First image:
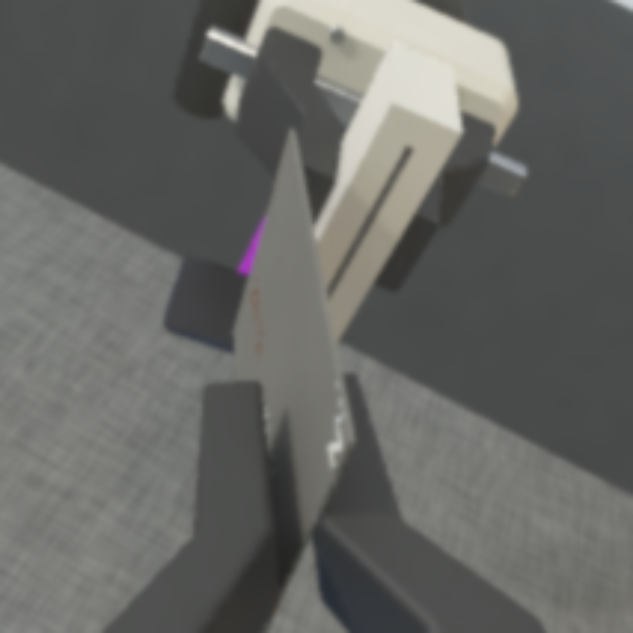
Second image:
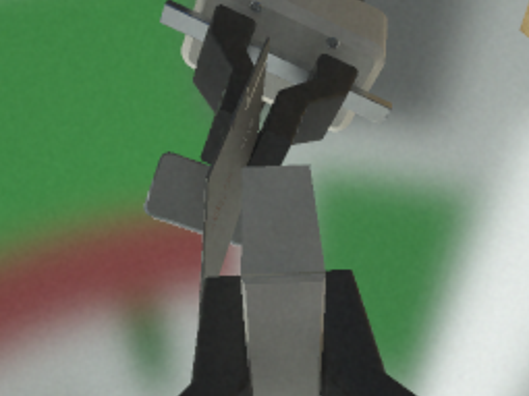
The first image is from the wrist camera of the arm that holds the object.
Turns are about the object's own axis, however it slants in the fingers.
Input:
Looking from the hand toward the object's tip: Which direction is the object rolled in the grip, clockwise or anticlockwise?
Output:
clockwise
